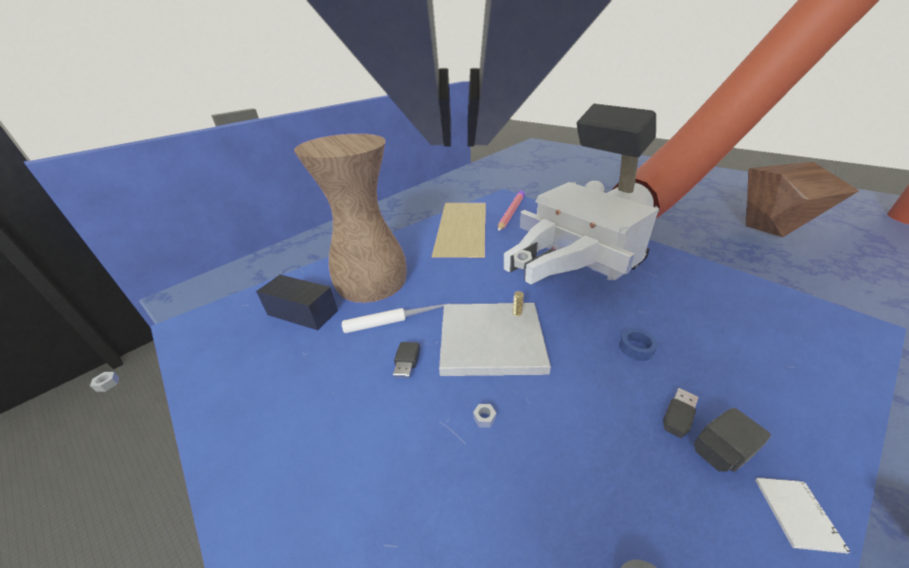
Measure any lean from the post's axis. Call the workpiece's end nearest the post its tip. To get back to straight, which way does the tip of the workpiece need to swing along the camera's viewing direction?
Toward the camera
